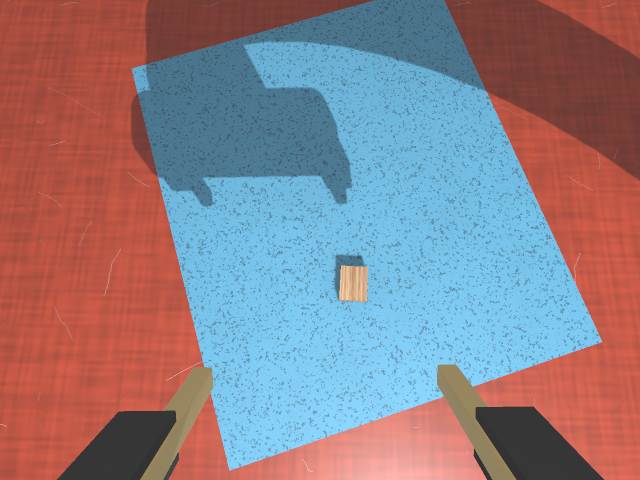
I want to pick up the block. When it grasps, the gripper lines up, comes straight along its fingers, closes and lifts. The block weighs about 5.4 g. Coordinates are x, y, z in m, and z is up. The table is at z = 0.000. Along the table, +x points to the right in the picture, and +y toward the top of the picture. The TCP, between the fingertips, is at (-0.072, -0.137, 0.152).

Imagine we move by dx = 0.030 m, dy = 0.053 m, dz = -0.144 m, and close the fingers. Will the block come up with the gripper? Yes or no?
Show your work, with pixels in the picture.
Open fingertips: (303, 284) and (417, 282)
Their height above the table: 0.008 m
Way in: clear.
The fingers overlap it by 0.009 m from their tips.
Width at the pads: 0.022 m
Once gripped, the pads press on it head-on.
Weight: about 5.4 g
Center of mass: (353, 284)
The pads can hold that.
Answer: Yes

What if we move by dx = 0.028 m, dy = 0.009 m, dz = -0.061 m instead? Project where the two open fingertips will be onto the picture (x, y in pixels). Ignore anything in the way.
(292, 345) and (453, 343)

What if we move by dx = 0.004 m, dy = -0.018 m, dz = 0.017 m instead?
(209, 434) and (464, 431)
